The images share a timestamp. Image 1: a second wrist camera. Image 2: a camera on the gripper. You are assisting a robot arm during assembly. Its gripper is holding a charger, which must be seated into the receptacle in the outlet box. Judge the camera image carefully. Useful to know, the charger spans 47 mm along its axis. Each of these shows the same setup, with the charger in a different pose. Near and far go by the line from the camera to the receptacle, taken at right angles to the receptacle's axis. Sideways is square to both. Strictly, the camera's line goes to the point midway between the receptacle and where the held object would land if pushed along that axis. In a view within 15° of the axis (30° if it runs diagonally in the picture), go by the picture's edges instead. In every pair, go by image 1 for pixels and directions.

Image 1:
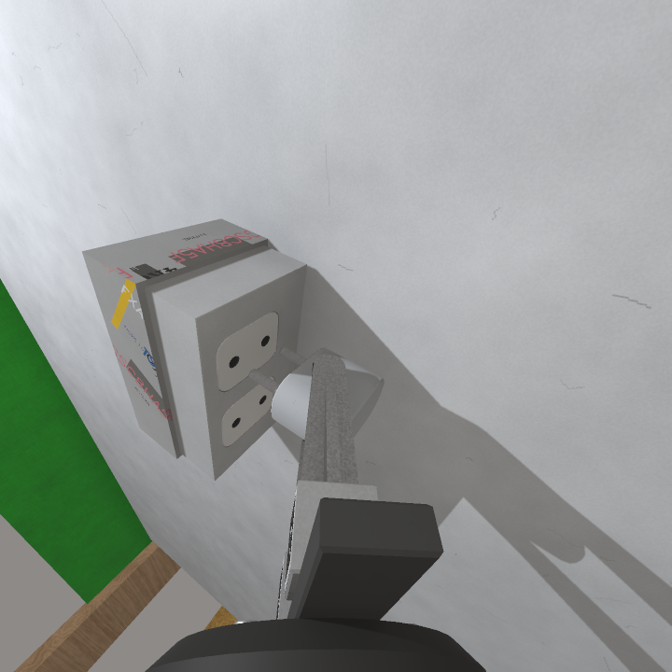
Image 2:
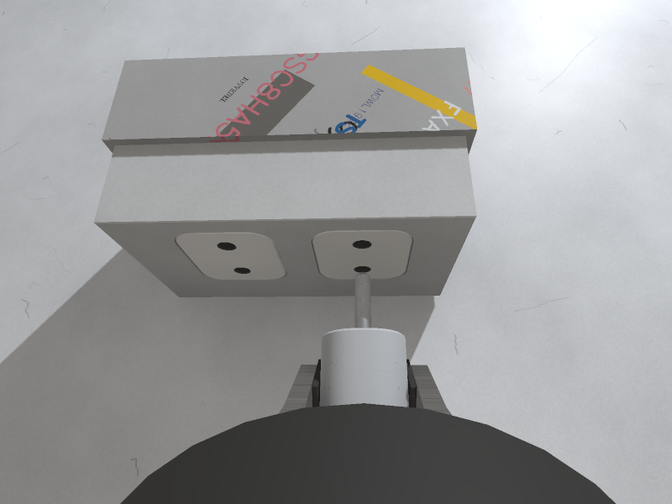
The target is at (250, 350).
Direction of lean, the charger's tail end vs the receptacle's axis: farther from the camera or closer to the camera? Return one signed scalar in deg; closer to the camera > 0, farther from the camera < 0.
0.0

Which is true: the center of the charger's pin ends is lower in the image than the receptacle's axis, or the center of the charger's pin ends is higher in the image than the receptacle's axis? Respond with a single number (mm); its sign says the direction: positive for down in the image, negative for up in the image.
0.0

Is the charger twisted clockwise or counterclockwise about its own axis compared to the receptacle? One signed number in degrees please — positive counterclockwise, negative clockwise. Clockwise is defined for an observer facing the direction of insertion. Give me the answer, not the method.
0.0

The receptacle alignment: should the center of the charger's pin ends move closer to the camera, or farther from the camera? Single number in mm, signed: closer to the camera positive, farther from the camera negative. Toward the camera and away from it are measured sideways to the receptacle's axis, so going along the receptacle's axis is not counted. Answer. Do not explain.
0.0

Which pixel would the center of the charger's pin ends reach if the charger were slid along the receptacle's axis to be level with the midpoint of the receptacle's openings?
(250, 350)

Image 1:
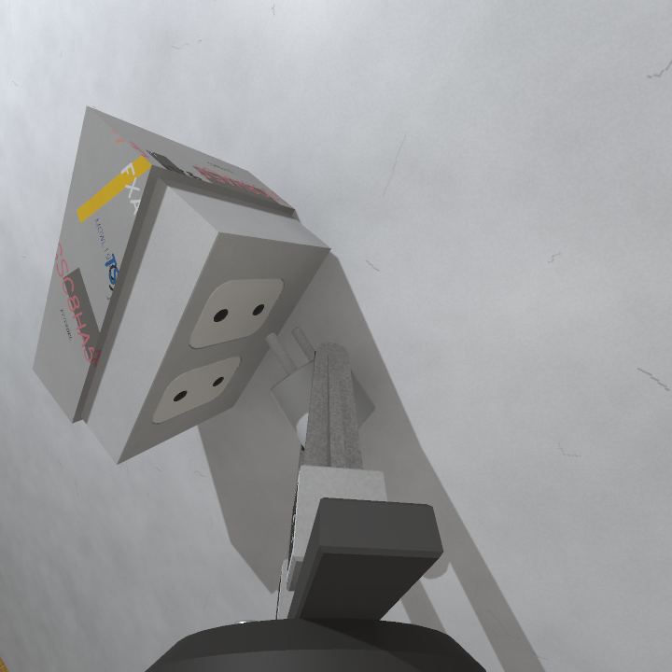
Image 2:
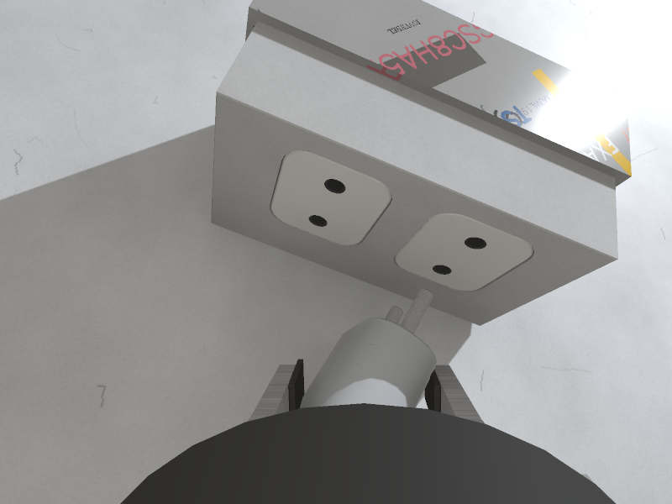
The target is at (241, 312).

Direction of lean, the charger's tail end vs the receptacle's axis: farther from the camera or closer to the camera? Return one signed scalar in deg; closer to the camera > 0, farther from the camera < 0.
-8.4

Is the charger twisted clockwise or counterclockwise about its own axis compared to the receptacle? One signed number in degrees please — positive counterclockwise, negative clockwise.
-4.1

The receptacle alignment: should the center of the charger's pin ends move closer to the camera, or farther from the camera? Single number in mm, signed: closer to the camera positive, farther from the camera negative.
17.3

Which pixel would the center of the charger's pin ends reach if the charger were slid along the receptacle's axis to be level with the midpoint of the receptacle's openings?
(266, 316)

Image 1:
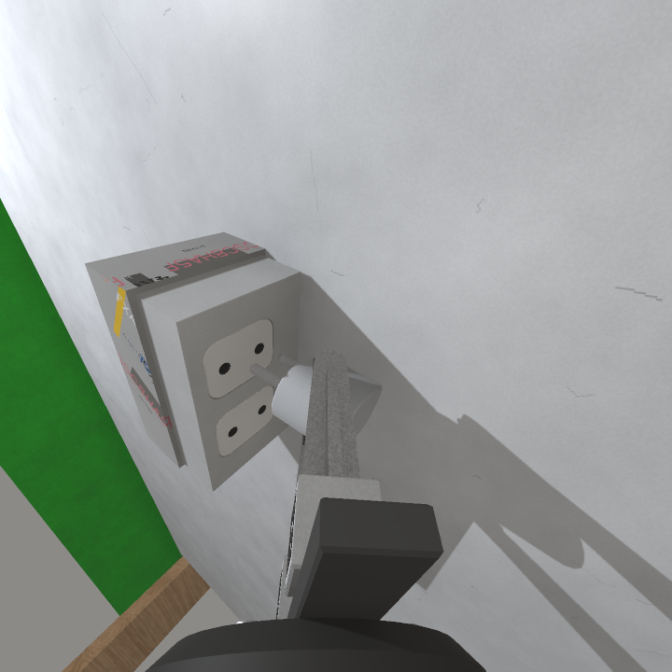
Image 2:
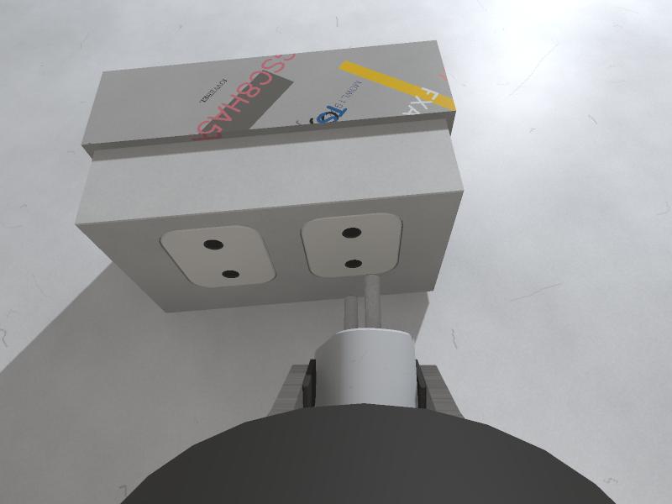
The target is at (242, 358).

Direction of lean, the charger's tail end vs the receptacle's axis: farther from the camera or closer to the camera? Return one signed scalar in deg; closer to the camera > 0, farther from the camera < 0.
-6.7

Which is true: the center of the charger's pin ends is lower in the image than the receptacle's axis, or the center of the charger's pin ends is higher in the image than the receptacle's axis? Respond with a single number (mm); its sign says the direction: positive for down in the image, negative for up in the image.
-4.2

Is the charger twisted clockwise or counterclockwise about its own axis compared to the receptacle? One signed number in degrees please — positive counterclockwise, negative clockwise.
-19.9

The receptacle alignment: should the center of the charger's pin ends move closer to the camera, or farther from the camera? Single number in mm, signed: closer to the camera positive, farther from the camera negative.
1.4

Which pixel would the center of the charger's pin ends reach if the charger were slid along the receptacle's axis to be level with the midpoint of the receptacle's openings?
(250, 351)

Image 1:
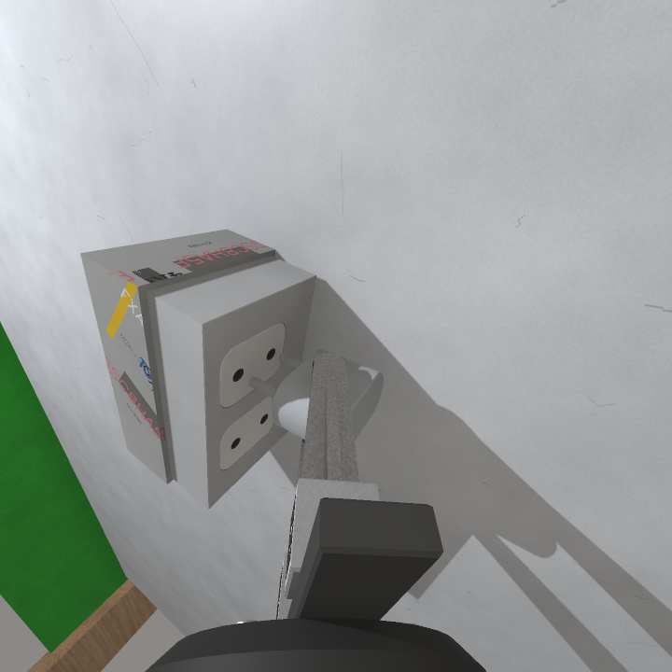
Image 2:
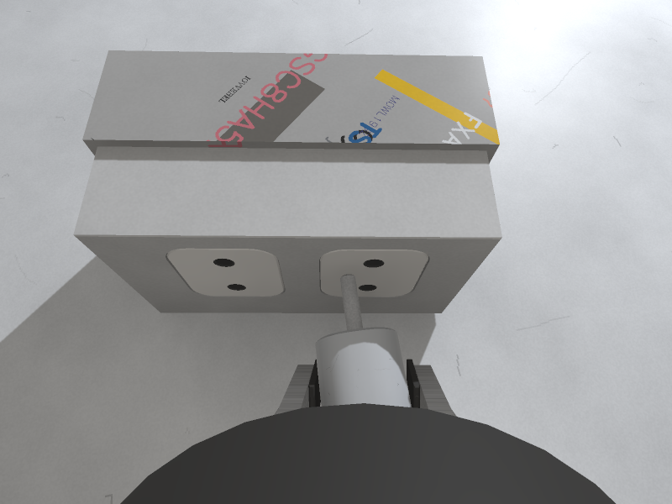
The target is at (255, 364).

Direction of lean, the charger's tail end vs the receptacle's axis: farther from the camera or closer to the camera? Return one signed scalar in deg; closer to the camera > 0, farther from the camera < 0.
4.9

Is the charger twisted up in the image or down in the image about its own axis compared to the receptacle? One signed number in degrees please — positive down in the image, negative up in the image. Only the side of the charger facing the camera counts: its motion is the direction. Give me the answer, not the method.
5.7

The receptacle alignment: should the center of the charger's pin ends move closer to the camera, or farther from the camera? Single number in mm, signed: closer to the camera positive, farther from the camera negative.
9.0

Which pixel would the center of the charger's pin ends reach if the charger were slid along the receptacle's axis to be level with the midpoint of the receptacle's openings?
(265, 367)

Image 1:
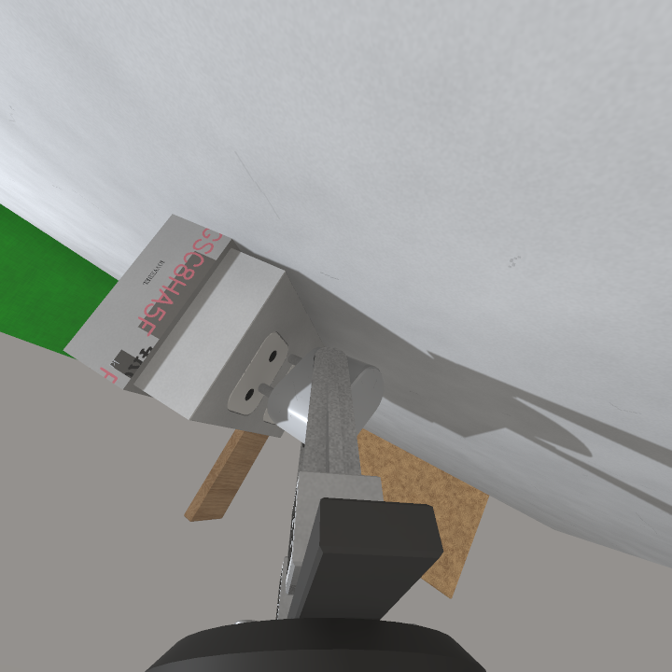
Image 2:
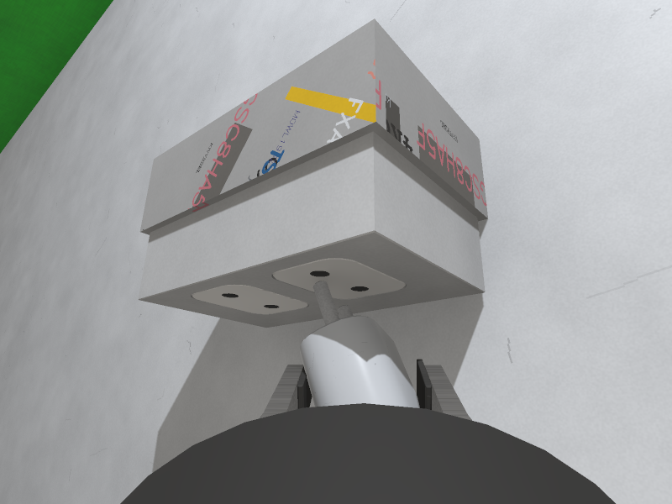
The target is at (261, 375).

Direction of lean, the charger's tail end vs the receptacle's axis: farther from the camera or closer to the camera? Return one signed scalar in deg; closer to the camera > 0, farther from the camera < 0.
24.6

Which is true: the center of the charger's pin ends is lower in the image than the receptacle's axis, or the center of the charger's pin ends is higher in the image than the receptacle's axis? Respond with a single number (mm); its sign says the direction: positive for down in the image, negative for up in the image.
-4.1

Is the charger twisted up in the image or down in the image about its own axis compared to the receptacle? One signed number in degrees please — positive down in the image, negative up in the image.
-18.2

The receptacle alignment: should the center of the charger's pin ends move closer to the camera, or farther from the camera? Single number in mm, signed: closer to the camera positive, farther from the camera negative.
7.4

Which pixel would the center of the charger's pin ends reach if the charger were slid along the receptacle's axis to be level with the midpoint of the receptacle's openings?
(272, 370)

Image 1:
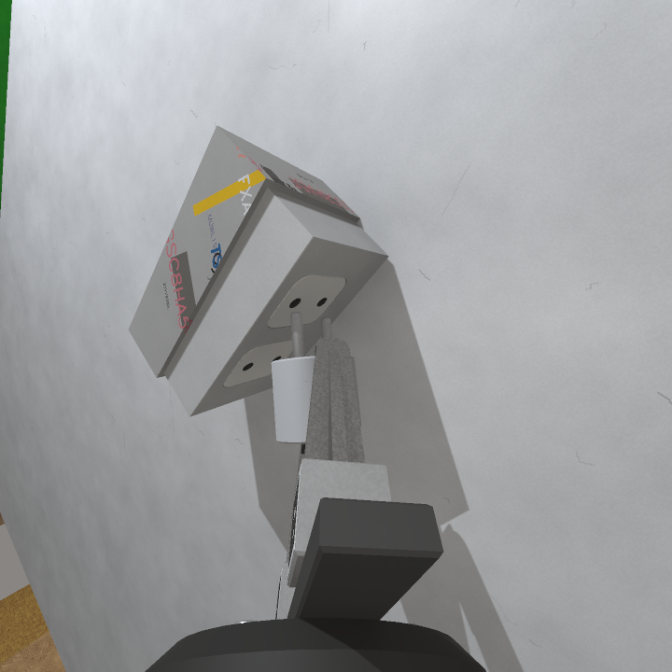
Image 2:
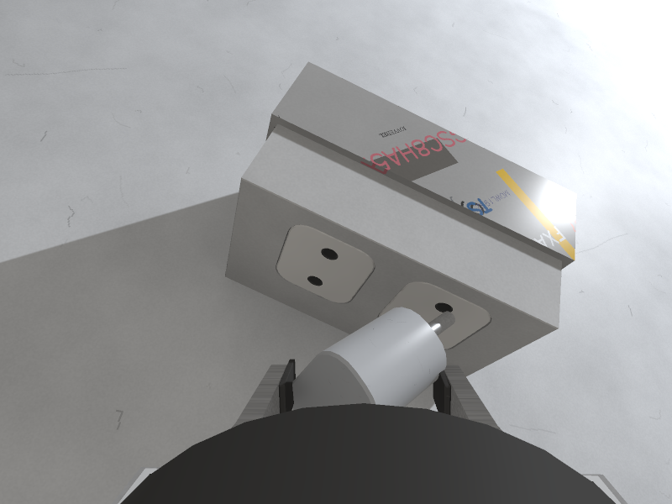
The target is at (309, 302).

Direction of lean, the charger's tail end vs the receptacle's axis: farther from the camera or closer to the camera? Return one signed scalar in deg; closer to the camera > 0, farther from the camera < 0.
-7.8

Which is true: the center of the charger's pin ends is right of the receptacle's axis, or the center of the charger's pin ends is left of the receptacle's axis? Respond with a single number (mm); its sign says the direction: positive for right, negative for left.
-2.7

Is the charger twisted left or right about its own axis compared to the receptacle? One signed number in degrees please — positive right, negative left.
2.1

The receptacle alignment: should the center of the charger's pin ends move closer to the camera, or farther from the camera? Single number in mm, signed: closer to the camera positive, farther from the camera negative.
-4.5

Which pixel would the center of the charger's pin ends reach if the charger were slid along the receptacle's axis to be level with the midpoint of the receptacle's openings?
(301, 303)
